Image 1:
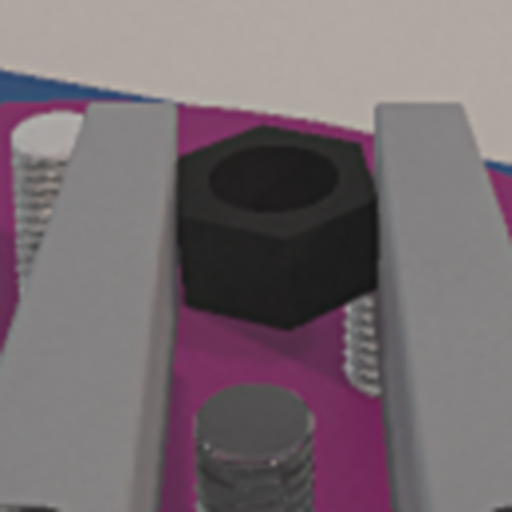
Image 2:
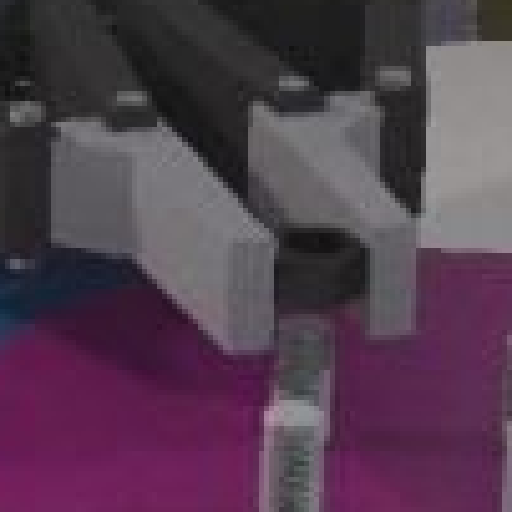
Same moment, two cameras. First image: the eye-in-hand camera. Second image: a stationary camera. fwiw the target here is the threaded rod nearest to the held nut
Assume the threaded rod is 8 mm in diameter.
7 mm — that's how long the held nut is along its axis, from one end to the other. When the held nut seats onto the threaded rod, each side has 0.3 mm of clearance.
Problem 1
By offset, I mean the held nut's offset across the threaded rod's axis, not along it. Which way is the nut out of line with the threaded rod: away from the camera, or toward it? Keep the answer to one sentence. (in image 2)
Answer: It is out of line toward the camera.
